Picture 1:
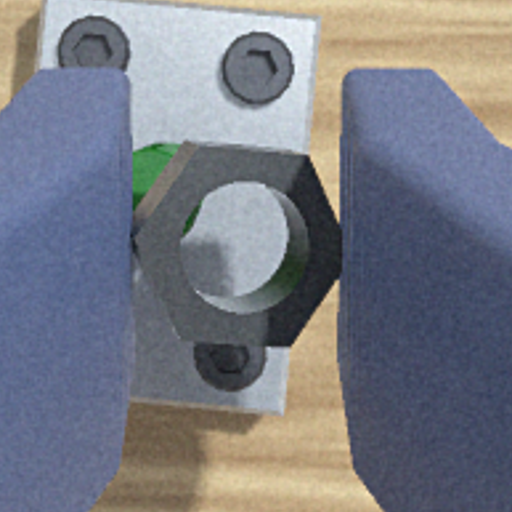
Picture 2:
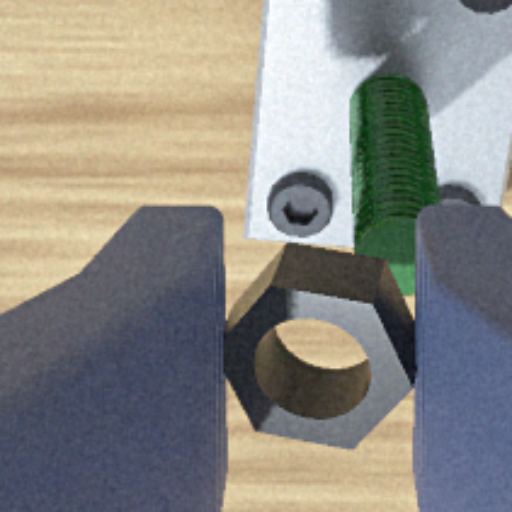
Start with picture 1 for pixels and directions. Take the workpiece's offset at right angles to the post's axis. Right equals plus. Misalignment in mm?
6 mm
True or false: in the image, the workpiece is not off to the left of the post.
True
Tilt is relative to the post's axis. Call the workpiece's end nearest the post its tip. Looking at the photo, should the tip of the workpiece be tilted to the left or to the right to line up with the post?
To the right.
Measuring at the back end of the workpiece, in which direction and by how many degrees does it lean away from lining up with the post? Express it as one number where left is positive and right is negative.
-10.4°
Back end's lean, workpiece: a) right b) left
a
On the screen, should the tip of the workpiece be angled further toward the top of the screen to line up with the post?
No
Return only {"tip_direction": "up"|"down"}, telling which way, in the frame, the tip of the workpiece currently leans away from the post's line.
{"tip_direction": "up"}
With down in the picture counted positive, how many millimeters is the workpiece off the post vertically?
2 mm
